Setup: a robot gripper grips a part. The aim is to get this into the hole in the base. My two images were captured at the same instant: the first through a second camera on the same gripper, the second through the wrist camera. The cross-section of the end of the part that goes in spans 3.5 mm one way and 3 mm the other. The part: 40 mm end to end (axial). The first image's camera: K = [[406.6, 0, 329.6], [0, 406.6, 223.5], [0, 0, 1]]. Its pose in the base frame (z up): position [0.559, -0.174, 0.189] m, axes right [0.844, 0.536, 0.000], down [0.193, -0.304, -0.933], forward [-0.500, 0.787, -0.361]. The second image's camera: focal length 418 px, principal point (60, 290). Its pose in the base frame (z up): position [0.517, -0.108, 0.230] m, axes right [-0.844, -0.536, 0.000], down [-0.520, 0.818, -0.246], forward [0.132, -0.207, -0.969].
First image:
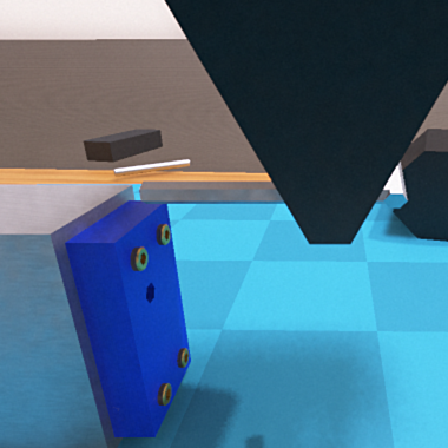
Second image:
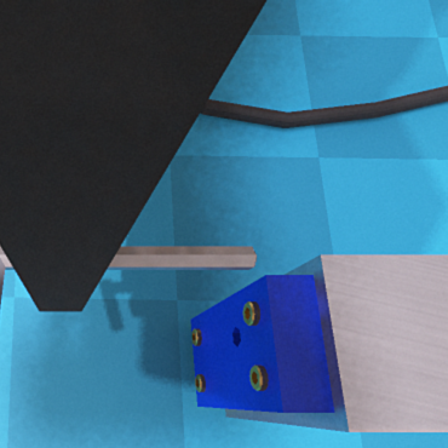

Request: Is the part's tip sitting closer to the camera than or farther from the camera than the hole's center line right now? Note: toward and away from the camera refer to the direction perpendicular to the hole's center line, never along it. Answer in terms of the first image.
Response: closer

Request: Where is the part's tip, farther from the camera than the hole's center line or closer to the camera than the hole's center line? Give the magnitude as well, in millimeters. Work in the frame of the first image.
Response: 17.0 mm closer

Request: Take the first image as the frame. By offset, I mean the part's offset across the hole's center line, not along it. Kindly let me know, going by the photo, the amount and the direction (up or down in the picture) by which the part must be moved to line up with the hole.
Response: Down, 16.8 mm

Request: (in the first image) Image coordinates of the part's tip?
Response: (143, 192)

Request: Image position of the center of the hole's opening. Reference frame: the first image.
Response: (150, 292)

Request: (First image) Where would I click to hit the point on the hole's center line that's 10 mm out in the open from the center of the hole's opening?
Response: (203, 292)

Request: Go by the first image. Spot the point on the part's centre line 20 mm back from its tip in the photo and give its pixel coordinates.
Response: (276, 192)

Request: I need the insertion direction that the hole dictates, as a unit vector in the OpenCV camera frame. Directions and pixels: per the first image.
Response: [-1.00, 0.00, 0.00]

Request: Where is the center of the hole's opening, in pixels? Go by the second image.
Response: (236, 336)

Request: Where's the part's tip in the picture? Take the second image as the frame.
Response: (252, 258)

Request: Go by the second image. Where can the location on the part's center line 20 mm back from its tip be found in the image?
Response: (115, 258)

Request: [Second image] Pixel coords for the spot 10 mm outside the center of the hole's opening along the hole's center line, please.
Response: (184, 336)

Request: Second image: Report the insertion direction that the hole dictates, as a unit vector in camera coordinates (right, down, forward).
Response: [1.00, 0.00, 0.00]

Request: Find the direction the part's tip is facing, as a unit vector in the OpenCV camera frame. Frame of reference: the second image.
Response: [1.00, 0.00, 0.00]

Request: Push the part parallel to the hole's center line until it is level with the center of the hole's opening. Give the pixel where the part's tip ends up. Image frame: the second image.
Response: (292, 258)

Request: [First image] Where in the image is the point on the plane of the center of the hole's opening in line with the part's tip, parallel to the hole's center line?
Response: (103, 192)
